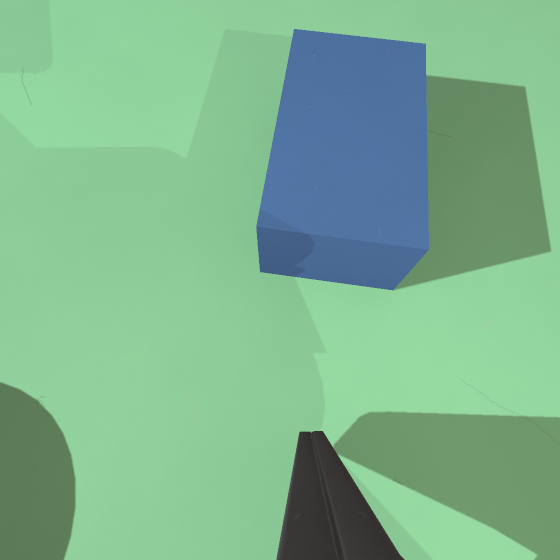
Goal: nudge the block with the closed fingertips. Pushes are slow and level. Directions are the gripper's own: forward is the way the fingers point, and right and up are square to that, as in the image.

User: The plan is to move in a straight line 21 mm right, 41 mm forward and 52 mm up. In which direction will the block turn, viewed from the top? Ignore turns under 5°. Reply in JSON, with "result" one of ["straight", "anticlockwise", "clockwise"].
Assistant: {"result": "anticlockwise"}

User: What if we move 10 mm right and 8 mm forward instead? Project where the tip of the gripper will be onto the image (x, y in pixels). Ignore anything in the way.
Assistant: [341, 423]
